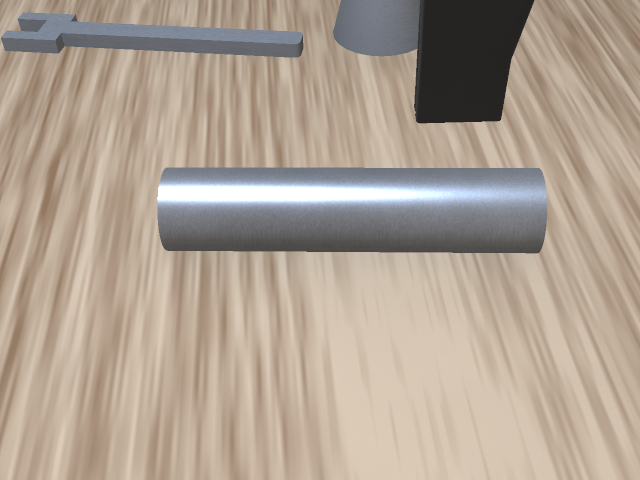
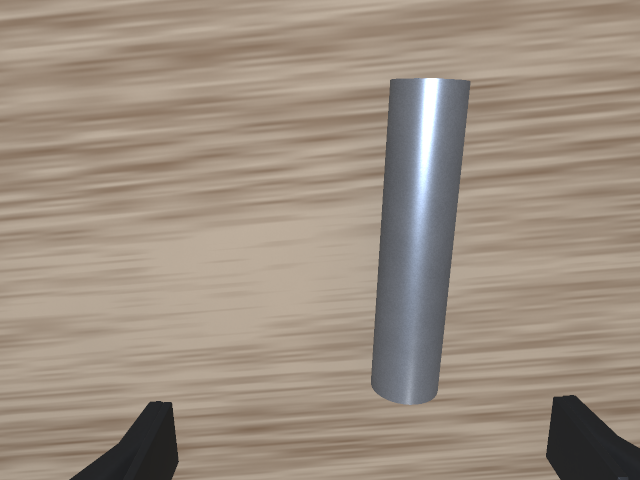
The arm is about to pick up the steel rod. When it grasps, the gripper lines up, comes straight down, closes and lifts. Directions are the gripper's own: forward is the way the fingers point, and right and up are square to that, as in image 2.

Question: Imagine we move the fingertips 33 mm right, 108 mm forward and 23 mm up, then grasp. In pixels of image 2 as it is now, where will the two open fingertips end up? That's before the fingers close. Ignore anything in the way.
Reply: (303, 245) and (520, 241)

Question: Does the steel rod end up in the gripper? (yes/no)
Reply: yes
